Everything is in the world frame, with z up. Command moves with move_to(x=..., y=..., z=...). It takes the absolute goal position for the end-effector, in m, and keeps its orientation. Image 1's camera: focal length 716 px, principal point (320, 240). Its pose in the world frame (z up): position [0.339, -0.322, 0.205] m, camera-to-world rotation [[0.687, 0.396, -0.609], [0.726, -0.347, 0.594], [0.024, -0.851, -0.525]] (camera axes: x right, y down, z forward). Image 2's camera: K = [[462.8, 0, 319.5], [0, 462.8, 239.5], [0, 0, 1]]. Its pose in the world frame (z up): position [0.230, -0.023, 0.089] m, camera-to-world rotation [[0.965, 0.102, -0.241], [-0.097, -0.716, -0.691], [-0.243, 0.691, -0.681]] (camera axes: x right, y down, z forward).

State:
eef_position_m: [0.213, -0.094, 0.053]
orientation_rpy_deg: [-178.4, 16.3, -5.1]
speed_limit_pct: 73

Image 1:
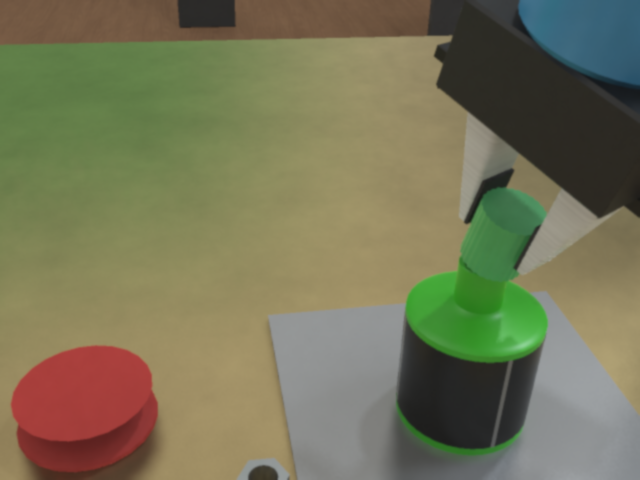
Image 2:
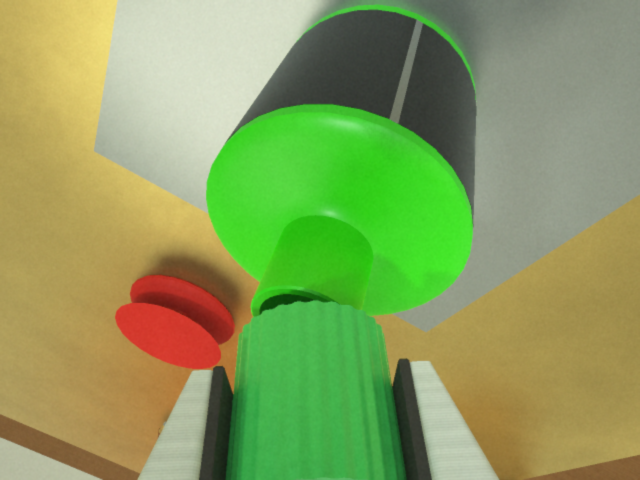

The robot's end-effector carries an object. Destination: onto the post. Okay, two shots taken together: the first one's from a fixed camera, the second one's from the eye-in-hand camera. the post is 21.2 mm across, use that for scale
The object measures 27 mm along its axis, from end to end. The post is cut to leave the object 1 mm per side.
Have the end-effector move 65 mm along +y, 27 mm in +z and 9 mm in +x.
move_to(x=0.222, y=-0.029, z=0.080)
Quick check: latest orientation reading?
[-178.4, 16.3, -5.1]
